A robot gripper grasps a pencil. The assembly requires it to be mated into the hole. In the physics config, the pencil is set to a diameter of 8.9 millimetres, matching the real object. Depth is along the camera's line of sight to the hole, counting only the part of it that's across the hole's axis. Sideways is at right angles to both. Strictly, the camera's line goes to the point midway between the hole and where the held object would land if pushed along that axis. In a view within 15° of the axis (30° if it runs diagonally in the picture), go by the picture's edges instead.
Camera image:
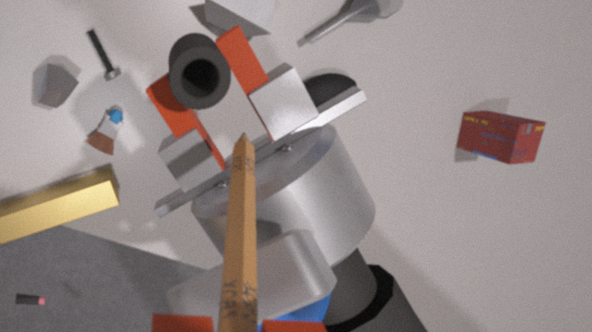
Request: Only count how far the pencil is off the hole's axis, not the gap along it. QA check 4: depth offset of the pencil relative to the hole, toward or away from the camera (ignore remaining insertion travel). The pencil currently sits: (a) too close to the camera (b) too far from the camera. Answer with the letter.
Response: b
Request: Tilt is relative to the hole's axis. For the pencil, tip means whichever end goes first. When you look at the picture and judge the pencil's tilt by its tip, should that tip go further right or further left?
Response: The tip should go further left.
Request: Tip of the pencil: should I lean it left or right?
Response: Left.
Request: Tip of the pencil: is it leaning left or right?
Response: Right.
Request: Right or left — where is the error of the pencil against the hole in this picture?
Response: Right
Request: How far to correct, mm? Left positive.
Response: 8 mm
